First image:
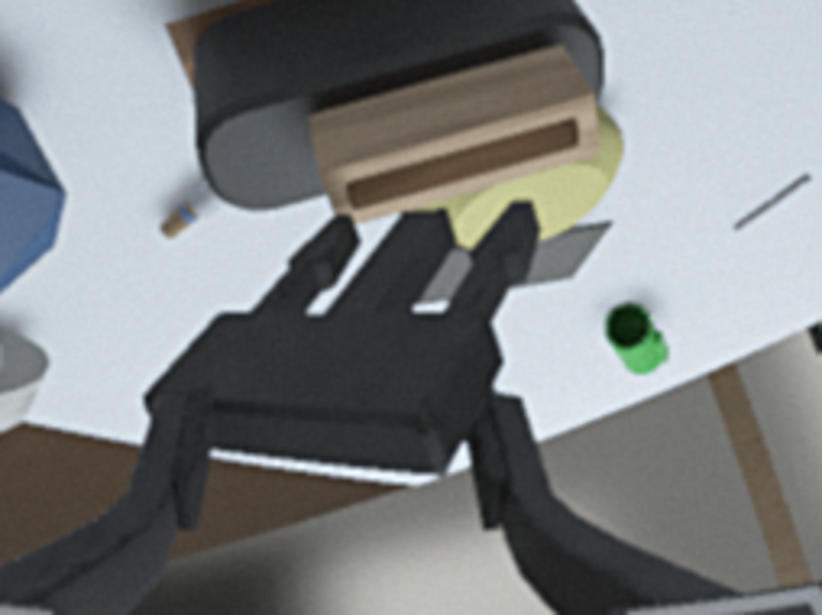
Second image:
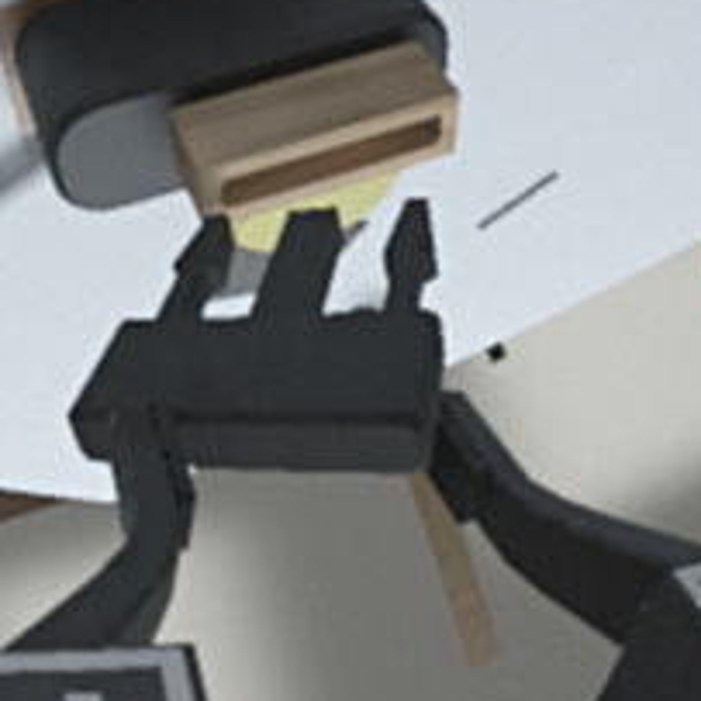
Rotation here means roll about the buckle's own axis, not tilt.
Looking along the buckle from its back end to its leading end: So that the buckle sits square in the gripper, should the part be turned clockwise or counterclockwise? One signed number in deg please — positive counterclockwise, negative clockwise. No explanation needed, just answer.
-22.7
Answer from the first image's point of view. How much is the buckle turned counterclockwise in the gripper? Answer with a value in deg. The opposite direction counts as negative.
22.7
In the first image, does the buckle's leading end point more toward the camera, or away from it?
away
